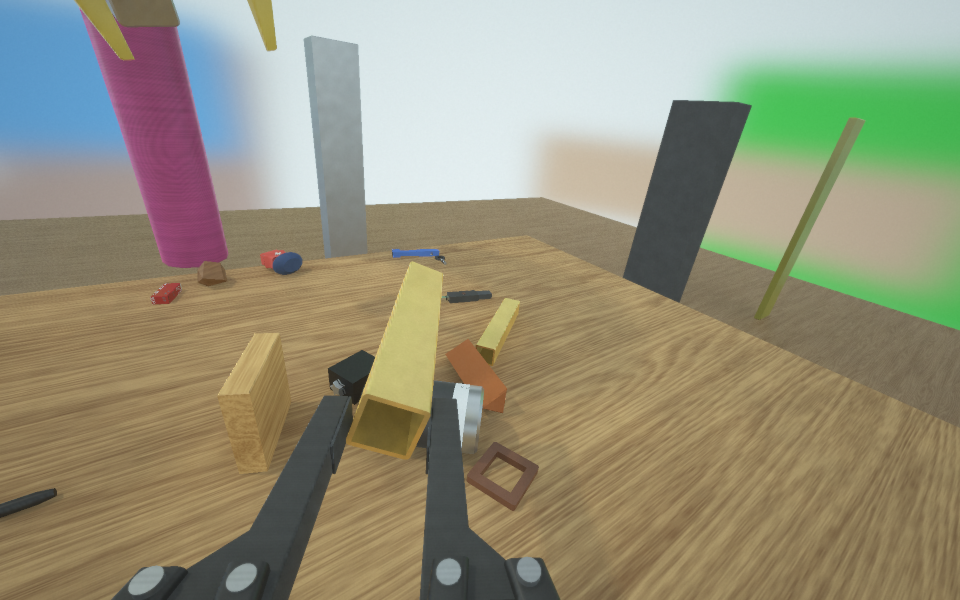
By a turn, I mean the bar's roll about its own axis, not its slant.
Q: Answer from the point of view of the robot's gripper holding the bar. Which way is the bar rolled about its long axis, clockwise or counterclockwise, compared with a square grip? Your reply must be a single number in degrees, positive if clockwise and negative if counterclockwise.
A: 19
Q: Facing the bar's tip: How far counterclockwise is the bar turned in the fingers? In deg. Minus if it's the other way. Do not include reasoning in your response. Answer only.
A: 19
